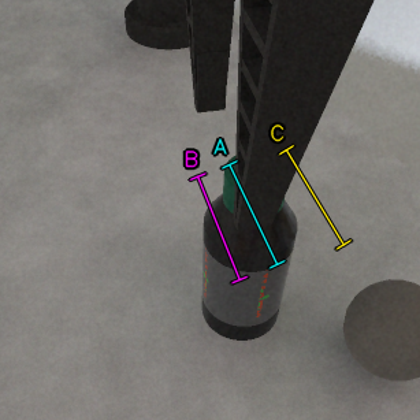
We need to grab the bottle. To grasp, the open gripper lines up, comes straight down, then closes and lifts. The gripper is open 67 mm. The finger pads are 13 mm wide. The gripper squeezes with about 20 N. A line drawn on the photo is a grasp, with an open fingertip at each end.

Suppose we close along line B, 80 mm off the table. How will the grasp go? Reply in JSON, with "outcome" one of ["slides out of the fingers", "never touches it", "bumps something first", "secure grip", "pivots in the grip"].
{"outcome": "slides out of the fingers"}
